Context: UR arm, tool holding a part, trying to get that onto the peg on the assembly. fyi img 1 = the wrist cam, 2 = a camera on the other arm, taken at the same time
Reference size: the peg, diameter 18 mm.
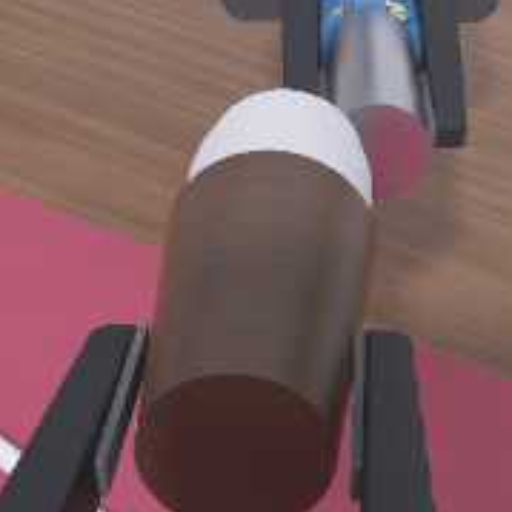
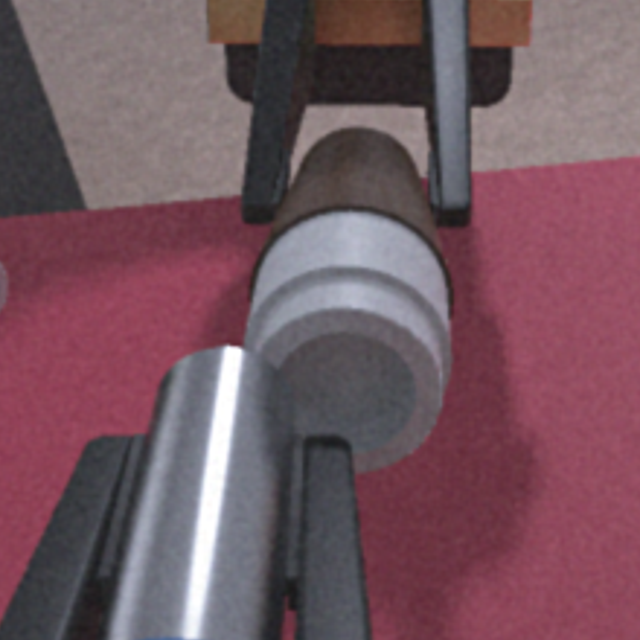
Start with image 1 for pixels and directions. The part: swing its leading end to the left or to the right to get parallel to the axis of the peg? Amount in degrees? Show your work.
Leading end at (285, 158)
50 mm back along its center line: (252, 354)
If it were straight, that would be at (269, 344)
The difference has a component of 16.6 px to the left
At about 8.14 px/mm, that's 16.6 / 8.14 = 2.0 mm
Its tail end leans asin(2.0 / 50) = 2° that way, so its leading end points to the right
So: Left, 2 deg
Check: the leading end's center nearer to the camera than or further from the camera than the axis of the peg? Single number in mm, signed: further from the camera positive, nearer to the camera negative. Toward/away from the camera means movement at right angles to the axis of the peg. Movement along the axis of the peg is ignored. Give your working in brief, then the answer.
Image 1: leading end at (285, 158), peg at (377, 152)
Image 2: leading end at (344, 394), peg at (225, 408)
Let g be the gap along the axis, d the offset away from image 1's camera, and s the offset to the right in image 1
s ≈ -15.1 mm
In image 1 it looks -0.2 mm out along the axis: 0.46 g + 0.89 d + 0.08 s = -0.2
In image 2 it looks 3.7 mm out along the axis: 0.59 g - 0.8 d - 0.13 s = 3.7
Solving: g = 2.6 mm, d = -0.2 mm
So: -0.2
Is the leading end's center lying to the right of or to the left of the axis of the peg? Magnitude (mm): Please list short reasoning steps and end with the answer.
Leading end at (285, 158), peg at (377, 152)
Gap along the axis ≈ 2.6 mm
Pushed straight on, it lands at (286, 150)
Its miss has a component of 91.1 px to the left
Scale that way ≈ 6.03 px/mm
Offset = 91.1 / 6.03 = 15.1 mm
So: Left, 15.1 mm
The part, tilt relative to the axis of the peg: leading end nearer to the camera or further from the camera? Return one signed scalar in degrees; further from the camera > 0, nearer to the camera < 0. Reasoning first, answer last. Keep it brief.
If it were straight, the part would be seen about 27° from end-on
It's seen about 29° from end-on
Its tail end leans 29 - 27 = 2° further from the camera, so its leading end points nearer to the camera
So: -2
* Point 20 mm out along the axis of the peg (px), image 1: (382, 213)
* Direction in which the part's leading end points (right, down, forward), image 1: [0.00, -0.38, 0.92]
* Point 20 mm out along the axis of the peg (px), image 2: (237, 323)
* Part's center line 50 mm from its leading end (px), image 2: (355, 225)
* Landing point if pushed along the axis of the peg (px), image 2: (344, 406)
